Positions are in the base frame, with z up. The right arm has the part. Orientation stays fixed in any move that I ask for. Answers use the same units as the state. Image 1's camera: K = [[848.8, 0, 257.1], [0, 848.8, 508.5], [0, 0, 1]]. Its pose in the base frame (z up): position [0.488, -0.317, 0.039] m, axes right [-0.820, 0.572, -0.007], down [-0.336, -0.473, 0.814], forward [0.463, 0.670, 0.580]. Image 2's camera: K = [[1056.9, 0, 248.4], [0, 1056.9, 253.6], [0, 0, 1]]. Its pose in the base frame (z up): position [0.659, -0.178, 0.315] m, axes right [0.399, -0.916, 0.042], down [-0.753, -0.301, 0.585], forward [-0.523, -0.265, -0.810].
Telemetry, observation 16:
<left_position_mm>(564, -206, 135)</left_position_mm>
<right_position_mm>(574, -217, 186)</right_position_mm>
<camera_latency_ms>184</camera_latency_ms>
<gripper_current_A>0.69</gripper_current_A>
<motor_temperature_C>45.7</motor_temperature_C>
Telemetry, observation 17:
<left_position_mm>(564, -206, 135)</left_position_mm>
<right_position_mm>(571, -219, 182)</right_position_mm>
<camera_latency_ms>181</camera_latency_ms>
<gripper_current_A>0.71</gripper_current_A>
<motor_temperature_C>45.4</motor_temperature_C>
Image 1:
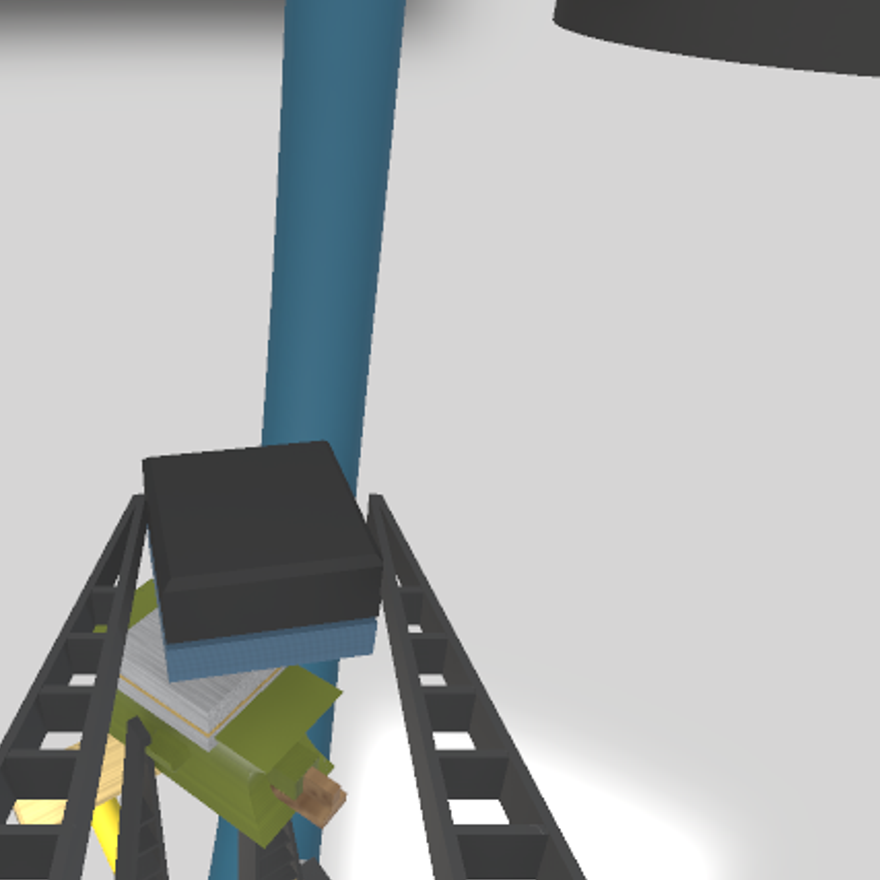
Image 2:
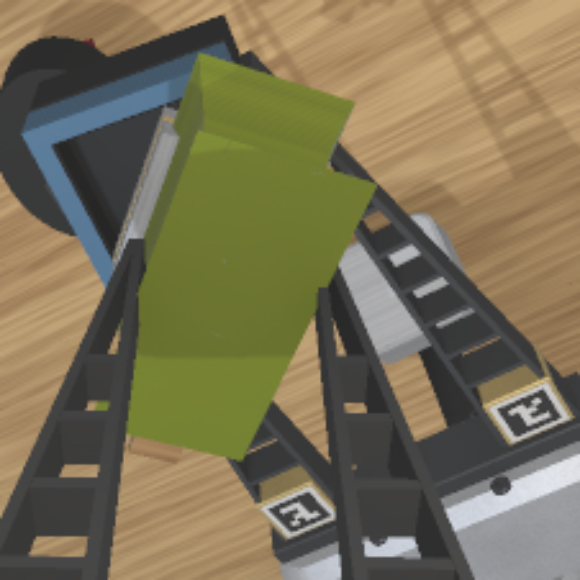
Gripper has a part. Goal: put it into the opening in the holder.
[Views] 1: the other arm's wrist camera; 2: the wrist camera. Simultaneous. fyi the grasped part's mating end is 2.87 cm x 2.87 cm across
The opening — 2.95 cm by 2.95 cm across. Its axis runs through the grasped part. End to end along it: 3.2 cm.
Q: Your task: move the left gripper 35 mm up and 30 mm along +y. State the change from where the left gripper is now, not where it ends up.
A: (0, 30, 35)
